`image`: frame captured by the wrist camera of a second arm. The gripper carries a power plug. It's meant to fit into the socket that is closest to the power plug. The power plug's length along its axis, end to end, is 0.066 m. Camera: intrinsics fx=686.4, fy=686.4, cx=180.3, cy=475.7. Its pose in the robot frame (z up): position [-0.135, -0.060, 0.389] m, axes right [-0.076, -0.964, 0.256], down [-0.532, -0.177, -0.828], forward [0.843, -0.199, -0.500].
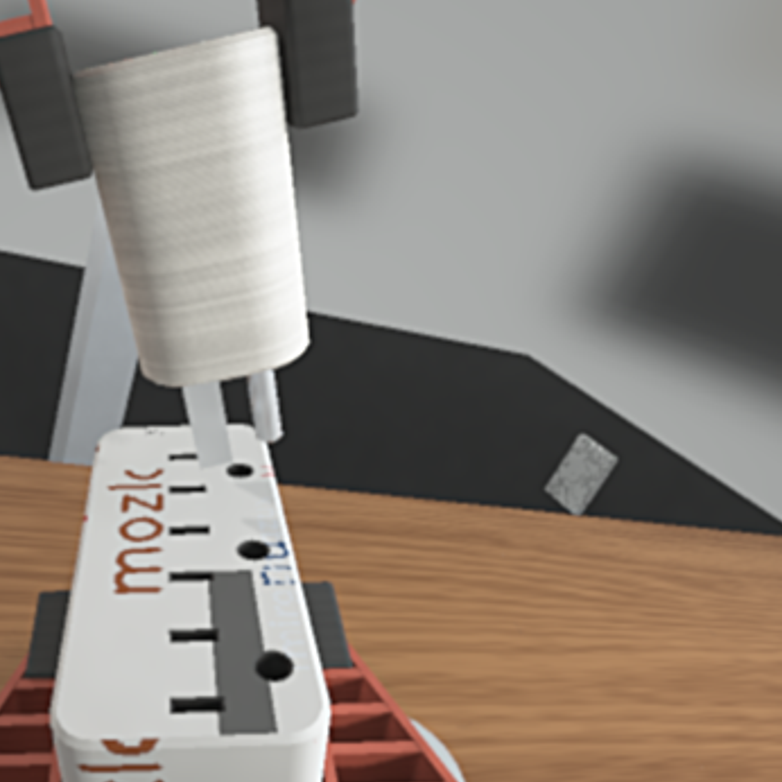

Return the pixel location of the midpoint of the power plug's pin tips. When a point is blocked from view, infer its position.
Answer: (239, 443)
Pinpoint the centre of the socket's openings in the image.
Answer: (211, 471)
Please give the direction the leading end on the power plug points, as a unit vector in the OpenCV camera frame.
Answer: [0.19, 0.83, 0.52]
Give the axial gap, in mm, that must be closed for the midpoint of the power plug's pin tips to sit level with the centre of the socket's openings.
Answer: 8.6 mm
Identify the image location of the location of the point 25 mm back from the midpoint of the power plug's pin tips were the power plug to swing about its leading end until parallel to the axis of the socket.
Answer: (241, 319)
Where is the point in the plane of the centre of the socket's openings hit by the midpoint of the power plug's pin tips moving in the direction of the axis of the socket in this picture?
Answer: (238, 480)
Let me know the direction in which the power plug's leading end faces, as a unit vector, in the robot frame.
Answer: [-0.02, -0.44, -0.90]
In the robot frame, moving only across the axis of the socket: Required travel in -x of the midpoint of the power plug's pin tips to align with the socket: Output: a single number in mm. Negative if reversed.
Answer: -3.9
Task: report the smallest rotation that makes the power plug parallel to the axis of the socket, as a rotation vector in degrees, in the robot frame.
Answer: [9, -1, 0]
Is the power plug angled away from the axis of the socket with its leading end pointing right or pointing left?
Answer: Right
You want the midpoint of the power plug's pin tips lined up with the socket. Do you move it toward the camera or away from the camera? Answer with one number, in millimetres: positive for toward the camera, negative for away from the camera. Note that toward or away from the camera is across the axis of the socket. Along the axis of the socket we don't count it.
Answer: -3.2
